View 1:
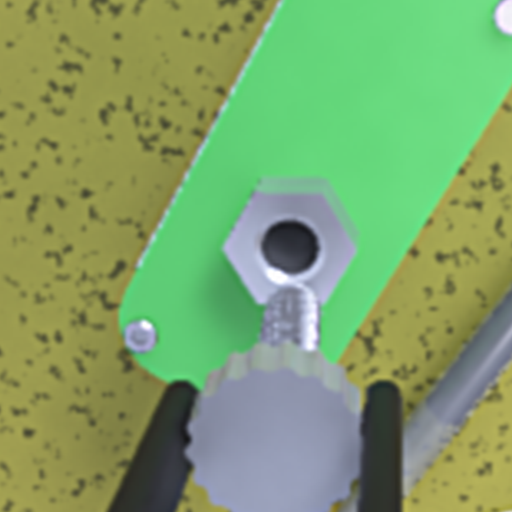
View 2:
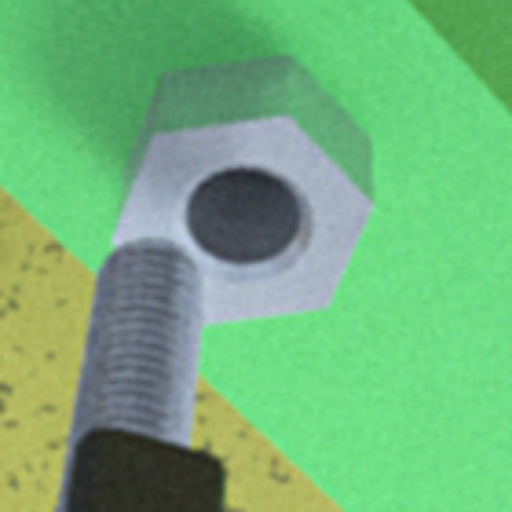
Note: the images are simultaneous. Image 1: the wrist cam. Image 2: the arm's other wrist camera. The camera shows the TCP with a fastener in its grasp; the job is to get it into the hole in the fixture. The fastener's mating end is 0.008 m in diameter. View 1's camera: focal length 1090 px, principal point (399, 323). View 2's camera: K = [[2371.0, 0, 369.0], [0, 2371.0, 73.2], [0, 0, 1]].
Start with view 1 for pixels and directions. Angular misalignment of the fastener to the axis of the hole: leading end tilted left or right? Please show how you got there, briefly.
Leading end at (293, 308)
30 mm back along its center line: (282, 399)
If it were straight, that would be at (270, 399)
The difference has a component of 11.6 px right
At about 8.59 px/mm, that's 11.6 / 8.59 = 1.4 mm
Its back end leans asin(1.4 / 30) = 3° that way, so its leading end points left
Answer: Left
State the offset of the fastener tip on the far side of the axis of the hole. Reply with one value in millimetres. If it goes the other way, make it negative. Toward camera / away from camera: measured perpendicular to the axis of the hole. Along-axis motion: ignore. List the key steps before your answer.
View 1: leading end at (293, 308), hole at (289, 249)
View 2: leading end at (152, 279), hole at (242, 223)
Let g be the gap along the axis, d the offset away from view 1's camera, and s the offset to the right in view 1
s ≈ 2.8 mm
In view 1 it looks 7.9 mm out along the axis: 0.32 g + 0.95 d - 0.03 s = 7.9
In view 2 it looks 4.4 mm out along the axis: 0.55 g - 0.44 d + 0.71 s = 4.4
Solving: g = 8.8 mm, d = 5.5 mm
Answer: 5.5
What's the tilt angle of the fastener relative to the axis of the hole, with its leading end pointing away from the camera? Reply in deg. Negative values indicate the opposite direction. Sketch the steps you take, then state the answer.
If it were straight, the fastener would be seen about 22° from end-on
It's seen about 21° from end-on
Its back end leans 22 - 21 = 1° toward the camera, so its leading end points away from the camera
Answer: 1
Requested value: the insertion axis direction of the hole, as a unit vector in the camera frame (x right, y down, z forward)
[0.00, -0.37, 0.93]
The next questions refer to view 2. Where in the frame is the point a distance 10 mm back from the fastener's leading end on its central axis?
(139, 368)
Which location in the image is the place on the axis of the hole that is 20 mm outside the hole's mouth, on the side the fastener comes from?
(230, 385)
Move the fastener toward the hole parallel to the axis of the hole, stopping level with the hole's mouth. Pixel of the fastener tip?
(161, 212)
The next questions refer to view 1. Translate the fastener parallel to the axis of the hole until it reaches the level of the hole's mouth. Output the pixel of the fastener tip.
(298, 287)
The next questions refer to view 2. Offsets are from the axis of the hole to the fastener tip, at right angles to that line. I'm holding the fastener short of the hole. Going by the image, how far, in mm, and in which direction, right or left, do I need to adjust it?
6.1 mm, right
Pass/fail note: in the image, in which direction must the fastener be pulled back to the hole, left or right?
Right
